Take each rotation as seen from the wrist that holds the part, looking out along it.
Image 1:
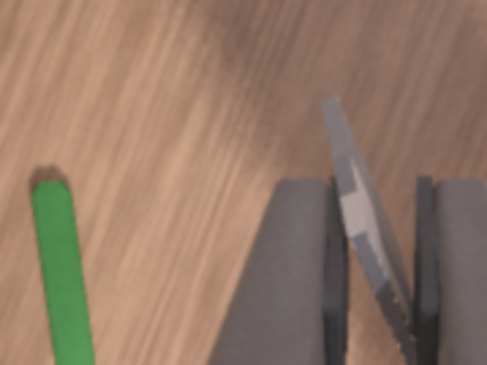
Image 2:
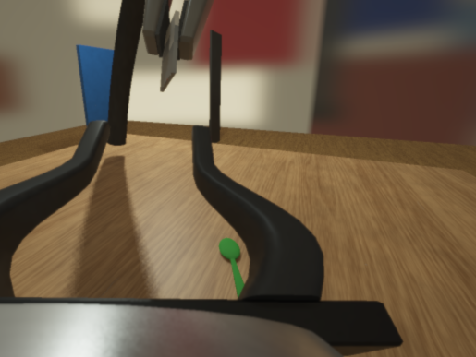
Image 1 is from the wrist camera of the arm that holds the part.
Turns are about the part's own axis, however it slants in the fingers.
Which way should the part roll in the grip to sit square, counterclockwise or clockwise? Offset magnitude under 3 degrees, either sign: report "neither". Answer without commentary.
clockwise

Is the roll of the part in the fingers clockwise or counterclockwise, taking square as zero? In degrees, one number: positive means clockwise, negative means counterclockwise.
-19.5
